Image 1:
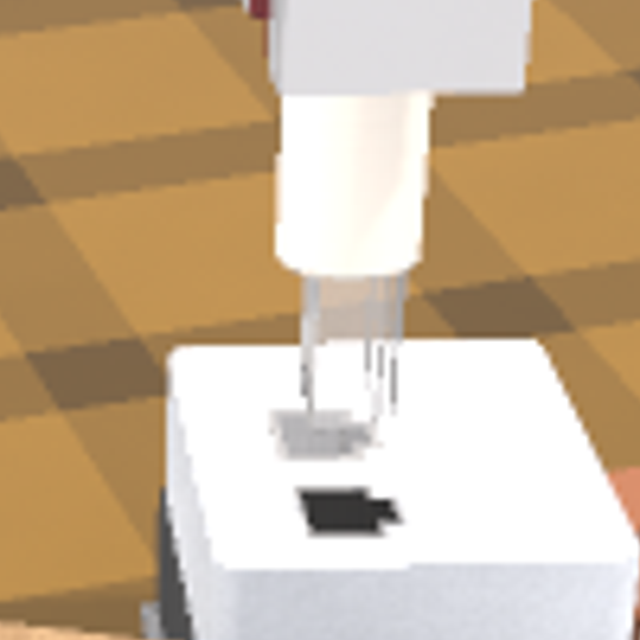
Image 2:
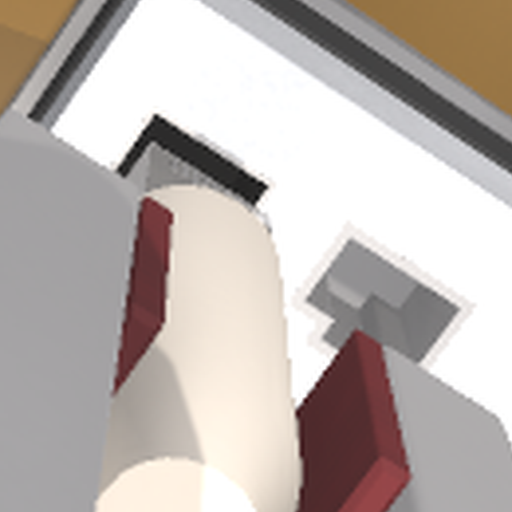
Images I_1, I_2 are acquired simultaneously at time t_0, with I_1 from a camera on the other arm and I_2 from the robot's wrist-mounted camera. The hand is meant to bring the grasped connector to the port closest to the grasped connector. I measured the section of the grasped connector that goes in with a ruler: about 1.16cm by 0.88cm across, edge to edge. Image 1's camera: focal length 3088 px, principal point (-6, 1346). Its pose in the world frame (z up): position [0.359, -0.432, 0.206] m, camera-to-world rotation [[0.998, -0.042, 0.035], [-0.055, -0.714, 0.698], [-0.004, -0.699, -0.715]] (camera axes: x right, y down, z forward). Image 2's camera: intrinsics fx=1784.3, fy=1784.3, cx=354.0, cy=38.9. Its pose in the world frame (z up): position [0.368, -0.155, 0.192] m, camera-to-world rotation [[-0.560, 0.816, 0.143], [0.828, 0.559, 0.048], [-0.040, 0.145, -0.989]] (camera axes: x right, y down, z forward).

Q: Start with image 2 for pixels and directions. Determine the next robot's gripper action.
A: Shift the grasped connector 1 mm further from the camera. Then push it straight in.
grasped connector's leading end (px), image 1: (338, 409)
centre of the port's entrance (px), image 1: (339, 511)
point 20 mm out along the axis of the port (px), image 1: (351, 317)
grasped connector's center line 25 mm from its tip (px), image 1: (353, 152)
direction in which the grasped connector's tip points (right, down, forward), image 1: [0.01, 0.79, 0.61]
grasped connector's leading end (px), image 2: (188, 210)
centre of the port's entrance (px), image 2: (190, 181)
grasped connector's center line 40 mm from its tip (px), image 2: (177, 420)
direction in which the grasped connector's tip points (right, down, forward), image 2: [-0.07, -0.22, 0.97]
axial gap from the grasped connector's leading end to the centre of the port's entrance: 11 mm
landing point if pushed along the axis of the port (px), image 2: (190, 170)
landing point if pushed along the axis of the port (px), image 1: (331, 514)
